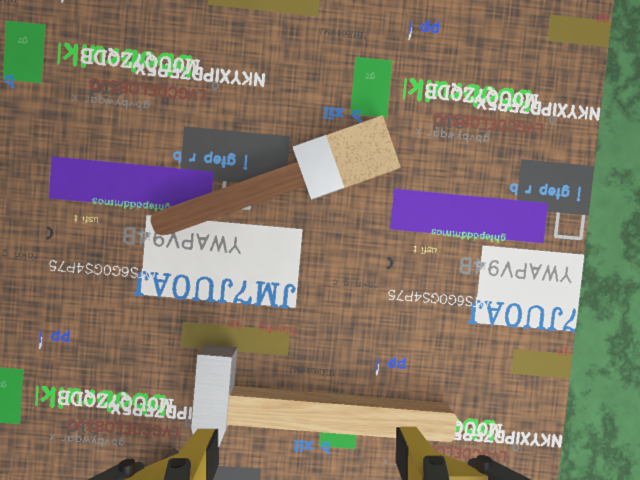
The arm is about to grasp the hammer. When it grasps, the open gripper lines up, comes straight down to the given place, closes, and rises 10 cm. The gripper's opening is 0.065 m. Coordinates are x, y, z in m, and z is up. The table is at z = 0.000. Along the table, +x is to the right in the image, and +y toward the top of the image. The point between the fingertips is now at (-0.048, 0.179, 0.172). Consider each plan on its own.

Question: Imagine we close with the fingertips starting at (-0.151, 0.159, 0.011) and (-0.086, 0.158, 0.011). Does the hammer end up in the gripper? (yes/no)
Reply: yes

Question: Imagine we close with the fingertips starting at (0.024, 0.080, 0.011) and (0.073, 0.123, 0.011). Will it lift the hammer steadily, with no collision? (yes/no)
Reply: no

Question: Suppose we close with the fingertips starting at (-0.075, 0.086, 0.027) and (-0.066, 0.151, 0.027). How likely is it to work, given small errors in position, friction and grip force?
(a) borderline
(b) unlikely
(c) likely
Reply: b

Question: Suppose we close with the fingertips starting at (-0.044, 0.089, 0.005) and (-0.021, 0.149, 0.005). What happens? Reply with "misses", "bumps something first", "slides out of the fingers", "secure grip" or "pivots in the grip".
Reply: pivots in the grip

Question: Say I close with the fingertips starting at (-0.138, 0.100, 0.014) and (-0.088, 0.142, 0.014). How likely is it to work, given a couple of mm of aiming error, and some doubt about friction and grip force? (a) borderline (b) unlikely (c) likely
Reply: a

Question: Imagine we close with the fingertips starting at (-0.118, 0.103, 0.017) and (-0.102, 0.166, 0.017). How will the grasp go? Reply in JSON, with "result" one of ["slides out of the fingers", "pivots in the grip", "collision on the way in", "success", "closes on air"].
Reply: {"result": "collision on the way in"}
